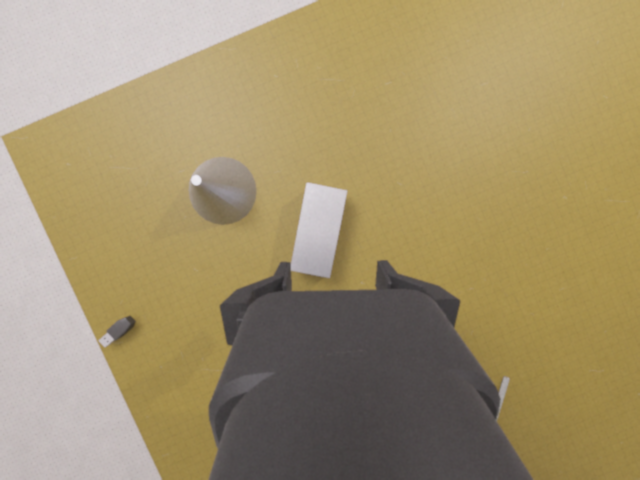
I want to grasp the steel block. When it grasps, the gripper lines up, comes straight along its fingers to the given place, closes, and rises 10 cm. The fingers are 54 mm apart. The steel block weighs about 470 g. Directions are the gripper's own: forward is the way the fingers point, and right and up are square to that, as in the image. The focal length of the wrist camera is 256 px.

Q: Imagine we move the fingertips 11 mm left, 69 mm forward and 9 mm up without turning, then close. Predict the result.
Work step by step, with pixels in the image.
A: Open fingertips: (285, 226) and (346, 225)
Their height above the table: 9 mm
Way in: clear.
The fingers overlap it by 20 mm from their tips.
Width at the pads: 37 mm
Once gripped, the pads press on it head-on.
Weight: about 470 g
Center of mass: (318, 230)
The pads can hold that.
Answer: It's held firmly, and lifts cleanly.
